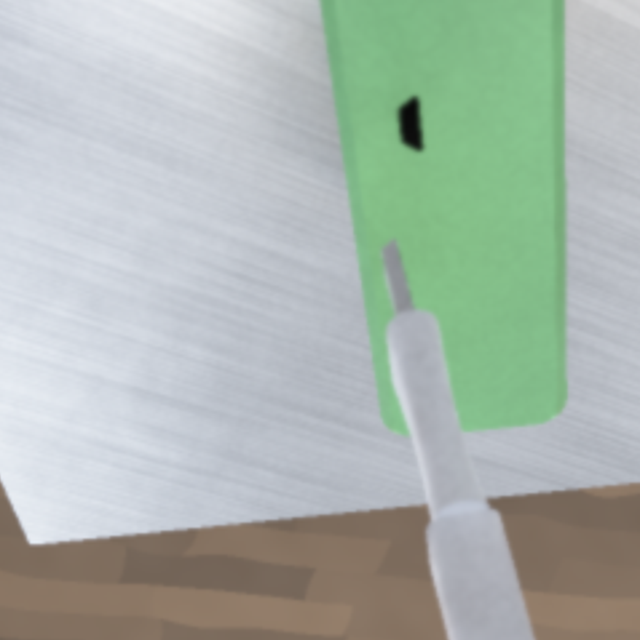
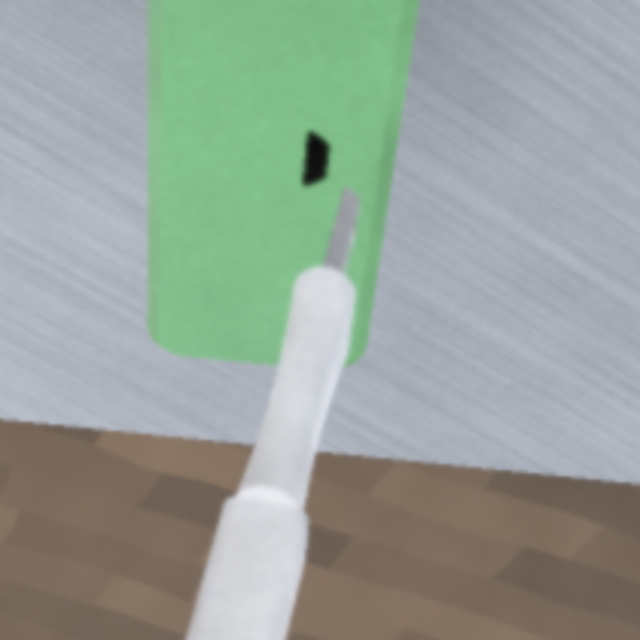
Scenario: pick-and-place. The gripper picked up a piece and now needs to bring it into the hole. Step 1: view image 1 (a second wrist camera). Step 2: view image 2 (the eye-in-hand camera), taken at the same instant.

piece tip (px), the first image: [390, 261]
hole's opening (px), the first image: [410, 124]
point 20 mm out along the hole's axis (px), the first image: [428, 276]
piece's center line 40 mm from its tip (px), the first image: [482, 608]
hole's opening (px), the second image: [316, 160]
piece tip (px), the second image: [349, 212]
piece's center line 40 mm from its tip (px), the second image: [243, 612]
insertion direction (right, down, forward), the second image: [0.13, -0.86, 0.50]
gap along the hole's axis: 12 mm
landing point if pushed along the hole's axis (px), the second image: [360, 111]
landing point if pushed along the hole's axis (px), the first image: [381, 176]
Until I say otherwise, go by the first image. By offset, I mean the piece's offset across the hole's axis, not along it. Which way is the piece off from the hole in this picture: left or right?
left
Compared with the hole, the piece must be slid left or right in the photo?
Right
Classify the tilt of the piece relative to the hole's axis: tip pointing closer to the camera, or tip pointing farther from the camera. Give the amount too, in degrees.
closer, 1 degree
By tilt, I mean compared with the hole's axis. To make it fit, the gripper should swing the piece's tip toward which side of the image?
Right
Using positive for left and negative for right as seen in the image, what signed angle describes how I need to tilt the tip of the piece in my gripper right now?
-6°
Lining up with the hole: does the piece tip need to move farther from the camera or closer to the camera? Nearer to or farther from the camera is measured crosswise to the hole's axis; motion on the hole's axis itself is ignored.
closer
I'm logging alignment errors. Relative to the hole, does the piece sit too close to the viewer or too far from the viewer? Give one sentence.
It sits too far from the viewer.
